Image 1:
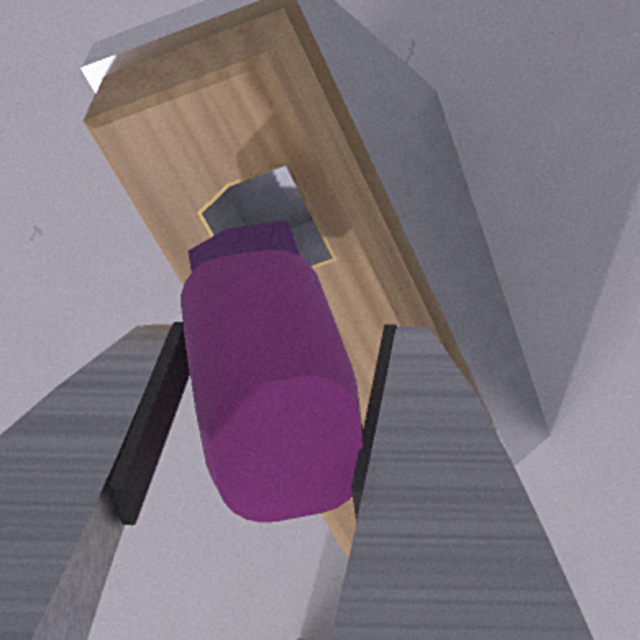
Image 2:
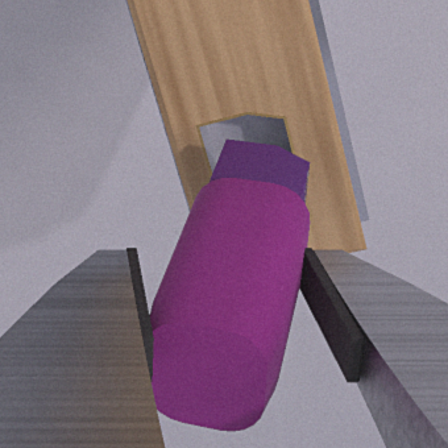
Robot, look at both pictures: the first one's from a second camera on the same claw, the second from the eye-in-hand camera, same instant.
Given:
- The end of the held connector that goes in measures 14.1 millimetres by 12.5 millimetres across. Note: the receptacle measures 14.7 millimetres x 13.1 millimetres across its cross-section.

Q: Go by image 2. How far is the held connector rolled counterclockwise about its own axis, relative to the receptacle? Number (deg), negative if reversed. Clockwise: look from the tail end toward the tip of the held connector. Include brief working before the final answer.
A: Across its tip, its midline runs from [224, 178] to [307, 189]
Matched to the receptacle, that would run from [225, 189] to [306, 178]
So it's rolled about 18° clockwise
Answer: -18

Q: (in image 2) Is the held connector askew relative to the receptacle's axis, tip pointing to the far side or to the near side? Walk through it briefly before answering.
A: Tip at [265, 184]
30 mm back along its center line: [227, 302]
If it were straight, that would be at [279, 281]
The difference has a component of 18.9 px to the far side
At about 6.85 px/mm, that's 18.9 / 6.85 = 2.8 mm
Its tail end leans asin(2.8 / 30) = 5° that way, so its tip points to the near side
Answer: near side

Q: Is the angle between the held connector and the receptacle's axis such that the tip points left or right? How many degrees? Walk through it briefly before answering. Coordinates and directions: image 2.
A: Tip at [265, 184]
30 mm back along its center line: [227, 302]
If it were straight, that would be at [279, 281]
The difference has a component of 53.9 px left
At about 7.97 px/mm, that's 53.9 / 7.97 = 6.8 mm
Its tail end leans asin(6.8 / 30) = 13° that way, so its tip points right
Answer: 13° right

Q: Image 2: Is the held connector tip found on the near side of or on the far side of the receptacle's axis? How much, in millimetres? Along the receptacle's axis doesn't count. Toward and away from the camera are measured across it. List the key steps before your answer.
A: Image 2: tip at [265, 184], receptacle at [250, 157]
Image 1: tip at [244, 279], receptacle at [264, 229]
Let g be the gap along the axis, d the offset away from image 2's camera, and s the offset to the right in image 2
s ≈ 1.7 mm
In image 2 it looks 4.2 mm out along the axis: 0.39 g + 0.92 d - 0.01 s = 4.2
In image 1 it looks 6.6 mm out along the axis: 0.49 g - 0.77 d + 0.4 s = 6.6
Solving: g = 11.6 mm, d = -0.3 mm
Answer: 0.3 mm to the near side

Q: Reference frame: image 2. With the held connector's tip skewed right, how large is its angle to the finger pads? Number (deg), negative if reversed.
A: 19
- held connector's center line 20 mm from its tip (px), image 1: [261, 344]
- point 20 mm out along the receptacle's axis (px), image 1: [251, 309]
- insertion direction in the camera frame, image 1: [-0.08, -0.60, 0.79]
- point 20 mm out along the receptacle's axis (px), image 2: [257, 211]
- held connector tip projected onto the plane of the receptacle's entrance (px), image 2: [260, 154]
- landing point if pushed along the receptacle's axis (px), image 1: [253, 234]

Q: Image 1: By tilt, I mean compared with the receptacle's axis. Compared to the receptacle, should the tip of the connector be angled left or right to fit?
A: Right.
